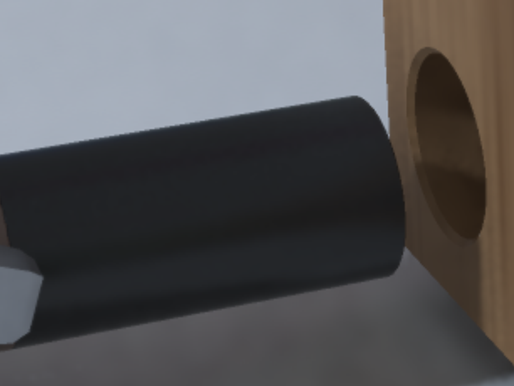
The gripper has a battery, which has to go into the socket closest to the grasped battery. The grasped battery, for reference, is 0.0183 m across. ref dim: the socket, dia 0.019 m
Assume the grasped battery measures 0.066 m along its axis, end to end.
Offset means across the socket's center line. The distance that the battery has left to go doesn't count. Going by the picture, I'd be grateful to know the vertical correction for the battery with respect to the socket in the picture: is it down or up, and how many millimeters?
Up, 2.4 mm

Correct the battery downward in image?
No

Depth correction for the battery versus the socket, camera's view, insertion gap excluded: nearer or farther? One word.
nearer

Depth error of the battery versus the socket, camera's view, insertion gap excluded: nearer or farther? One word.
farther
